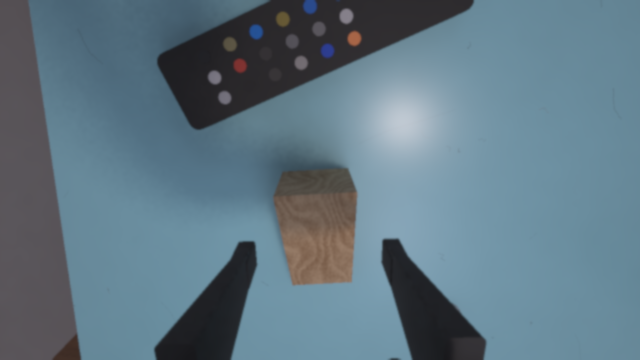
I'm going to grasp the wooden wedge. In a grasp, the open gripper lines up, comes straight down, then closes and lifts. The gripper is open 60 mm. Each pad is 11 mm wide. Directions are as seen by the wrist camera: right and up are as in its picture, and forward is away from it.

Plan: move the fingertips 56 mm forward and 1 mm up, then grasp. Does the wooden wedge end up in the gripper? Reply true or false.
true

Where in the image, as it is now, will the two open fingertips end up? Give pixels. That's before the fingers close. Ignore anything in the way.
[273, 232] and [364, 230]
